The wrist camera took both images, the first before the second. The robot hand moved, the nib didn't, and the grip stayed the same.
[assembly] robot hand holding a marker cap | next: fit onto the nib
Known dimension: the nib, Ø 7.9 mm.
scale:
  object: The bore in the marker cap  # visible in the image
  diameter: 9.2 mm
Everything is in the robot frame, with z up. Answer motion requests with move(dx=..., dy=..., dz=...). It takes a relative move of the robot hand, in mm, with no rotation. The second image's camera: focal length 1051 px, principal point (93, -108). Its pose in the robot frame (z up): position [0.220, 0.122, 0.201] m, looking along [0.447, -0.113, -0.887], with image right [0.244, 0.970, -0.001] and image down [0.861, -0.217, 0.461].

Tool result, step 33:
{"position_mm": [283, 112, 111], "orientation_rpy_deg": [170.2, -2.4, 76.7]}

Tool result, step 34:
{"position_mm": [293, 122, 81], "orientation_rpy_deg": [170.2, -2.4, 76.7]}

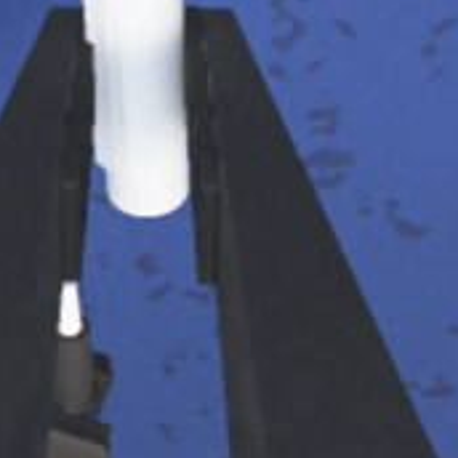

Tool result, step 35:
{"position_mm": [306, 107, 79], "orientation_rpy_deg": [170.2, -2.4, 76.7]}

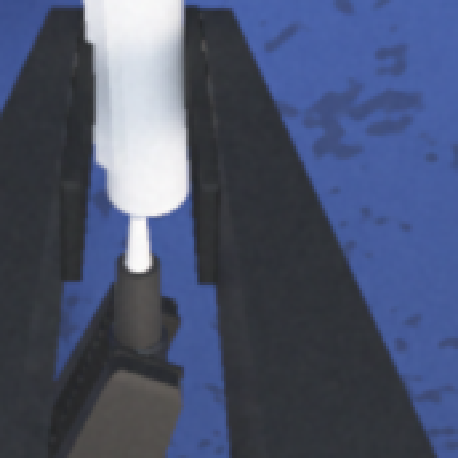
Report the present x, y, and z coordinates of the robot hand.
[306, 107, 79]
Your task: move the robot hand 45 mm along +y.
move(dx=0, dy=45, dz=0)
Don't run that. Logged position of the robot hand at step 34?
[293, 122, 81]
